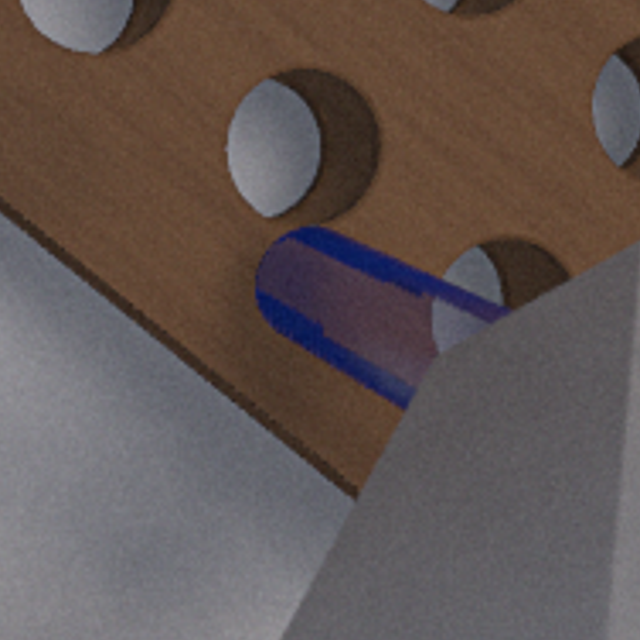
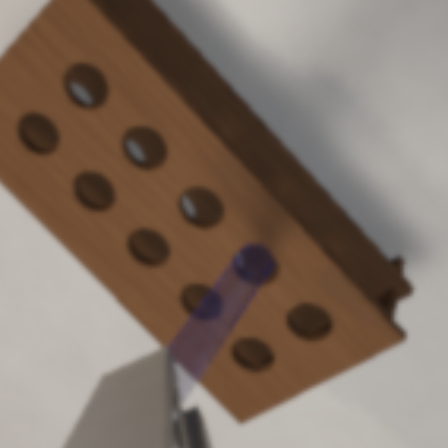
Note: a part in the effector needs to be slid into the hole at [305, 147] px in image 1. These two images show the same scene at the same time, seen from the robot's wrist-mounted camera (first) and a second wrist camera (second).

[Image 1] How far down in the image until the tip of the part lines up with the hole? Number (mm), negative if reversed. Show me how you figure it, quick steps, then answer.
Leading end at (307, 282), hole at (305, 147)
Gap along the axis ≈ 10.3 mm
Pushed straight in, it lands at (283, 276)
Its miss has a component of 129.5 px down in the image
Scale that way ≈ 12.35 px/mm
Offset = 129.5 / 12.35 = 10.5 mm
Answer: -10.5
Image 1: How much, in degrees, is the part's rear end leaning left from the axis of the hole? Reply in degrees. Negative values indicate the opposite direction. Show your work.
Leading end at (307, 282)
30 mm back along its center line: (421, 342)
If it were straight, that would be at (390, 300)
The difference has a component of 32.5 px right
At about 14.22 px/mm, that's 32.5 / 14.22 = 2.3 mm
Its rear end leans asin(2.3 / 30) = 4° that way, so its leading end points left
Answer: -4
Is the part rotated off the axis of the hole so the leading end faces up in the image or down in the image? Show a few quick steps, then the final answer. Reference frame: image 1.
Leading end at (307, 282)
30 mm back along its center line: (421, 342)
If it were straight, that would be at (390, 300)
The difference has a component of 43.3 px down in the image
At about 14.89 px/mm, that's 43.3 / 14.89 = 2.9 mm
Its rear end leans asin(2.9 / 30) = 6° that way, so its leading end points up in the image
Answer: Up
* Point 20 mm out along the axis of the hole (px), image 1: (355, 146)
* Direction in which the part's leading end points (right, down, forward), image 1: [-0.38, 0.01, 0.93]
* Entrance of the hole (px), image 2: (255, 266)
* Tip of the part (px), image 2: (257, 257)
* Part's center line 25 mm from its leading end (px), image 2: (225, 302)
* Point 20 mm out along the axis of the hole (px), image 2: (236, 308)
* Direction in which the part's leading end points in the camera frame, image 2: [0.39, -0.39, 0.83]
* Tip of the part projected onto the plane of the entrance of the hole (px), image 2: (267, 236)
